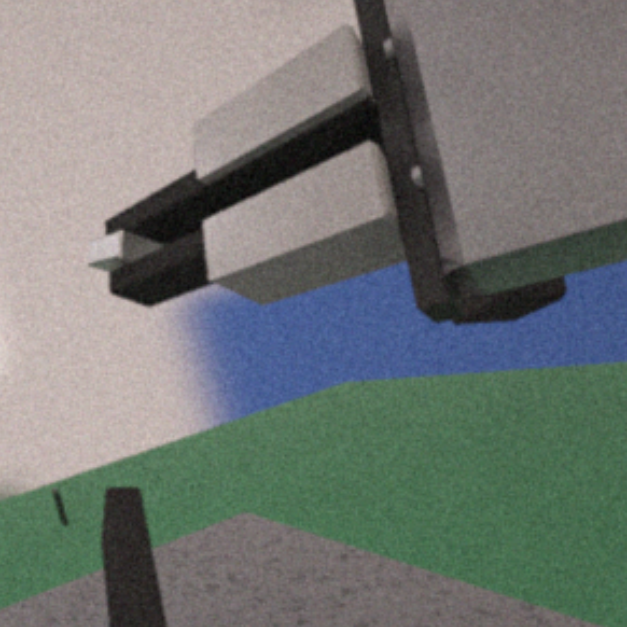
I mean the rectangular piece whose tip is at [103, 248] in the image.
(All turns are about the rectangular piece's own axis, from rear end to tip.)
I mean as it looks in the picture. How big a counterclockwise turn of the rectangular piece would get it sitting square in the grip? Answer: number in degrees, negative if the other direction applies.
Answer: 10
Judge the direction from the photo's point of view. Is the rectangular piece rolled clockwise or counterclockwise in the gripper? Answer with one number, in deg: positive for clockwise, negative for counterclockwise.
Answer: 10
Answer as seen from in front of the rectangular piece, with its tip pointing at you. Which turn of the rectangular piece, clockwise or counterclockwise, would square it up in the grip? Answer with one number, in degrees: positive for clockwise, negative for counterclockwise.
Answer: -10
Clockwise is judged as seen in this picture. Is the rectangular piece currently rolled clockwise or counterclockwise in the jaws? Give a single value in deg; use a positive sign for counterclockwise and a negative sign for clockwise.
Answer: -10
